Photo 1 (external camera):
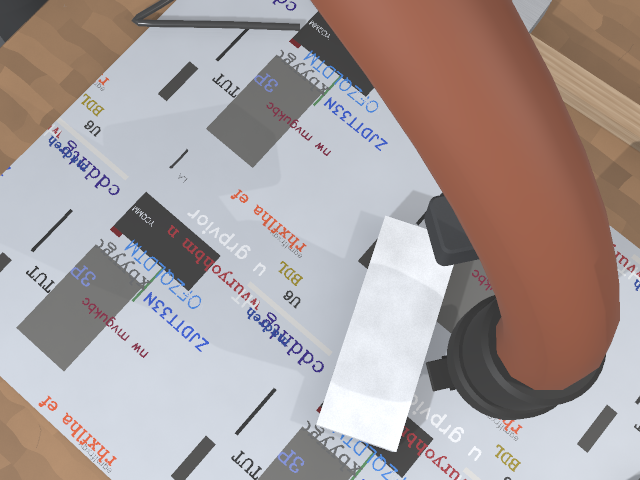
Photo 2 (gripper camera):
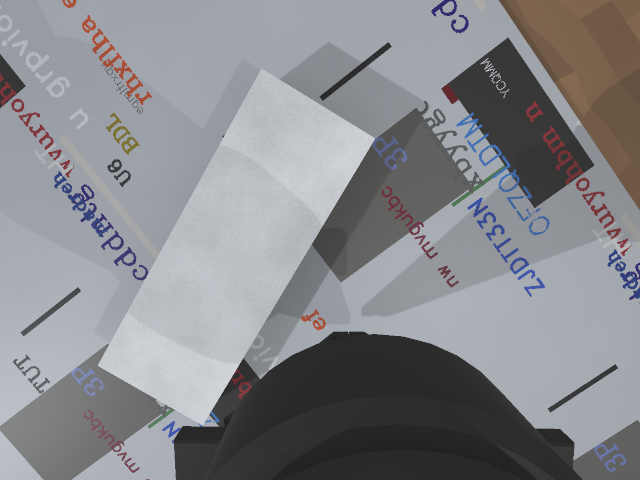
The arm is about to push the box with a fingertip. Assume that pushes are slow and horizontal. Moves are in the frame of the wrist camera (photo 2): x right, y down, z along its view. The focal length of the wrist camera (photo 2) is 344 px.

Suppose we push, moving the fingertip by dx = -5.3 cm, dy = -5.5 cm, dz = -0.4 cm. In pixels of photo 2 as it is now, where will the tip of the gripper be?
(236, 223)

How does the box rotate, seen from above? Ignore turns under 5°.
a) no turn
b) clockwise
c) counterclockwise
c
